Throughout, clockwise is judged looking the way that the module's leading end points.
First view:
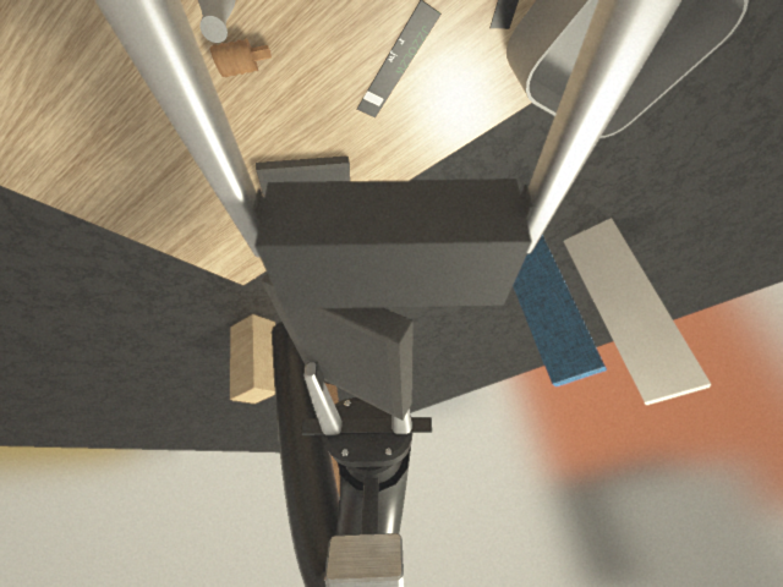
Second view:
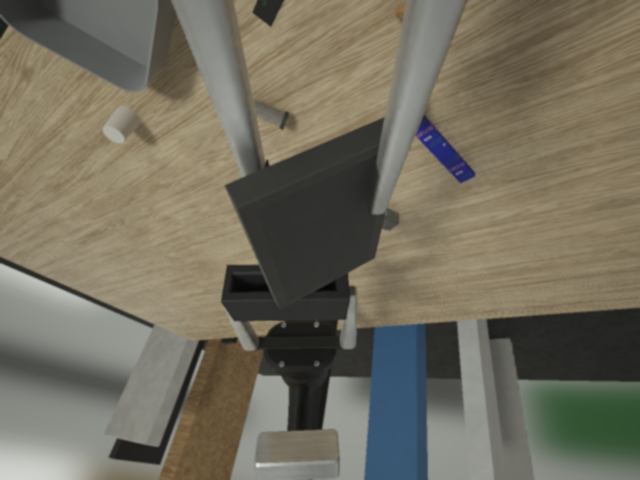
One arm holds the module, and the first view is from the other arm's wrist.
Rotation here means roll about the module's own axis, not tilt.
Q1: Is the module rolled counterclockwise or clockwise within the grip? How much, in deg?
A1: 28.8° counterclockwise
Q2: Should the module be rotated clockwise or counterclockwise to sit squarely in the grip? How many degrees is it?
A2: 28.8° clockwise
